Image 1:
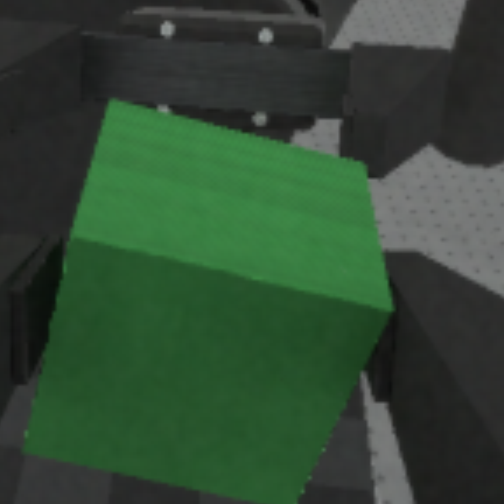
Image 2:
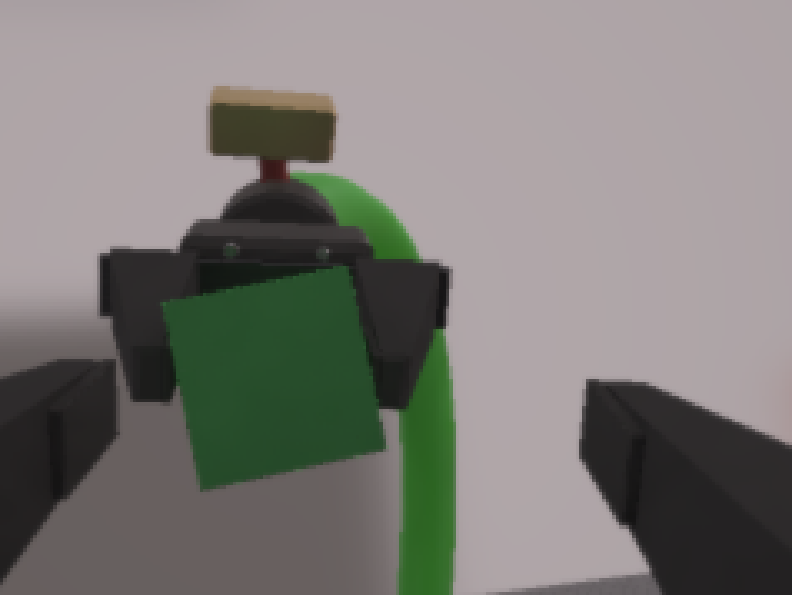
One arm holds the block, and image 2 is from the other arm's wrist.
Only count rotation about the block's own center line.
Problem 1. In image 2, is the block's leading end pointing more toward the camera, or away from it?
toward
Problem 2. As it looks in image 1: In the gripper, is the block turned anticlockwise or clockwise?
clockwise
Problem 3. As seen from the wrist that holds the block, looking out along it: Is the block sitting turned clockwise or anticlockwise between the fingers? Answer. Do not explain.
clockwise
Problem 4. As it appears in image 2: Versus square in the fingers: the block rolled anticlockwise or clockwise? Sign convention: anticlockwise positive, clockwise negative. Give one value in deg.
14
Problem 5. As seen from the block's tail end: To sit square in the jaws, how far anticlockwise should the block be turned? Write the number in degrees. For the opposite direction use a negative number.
14
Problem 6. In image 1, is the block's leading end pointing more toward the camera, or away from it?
away
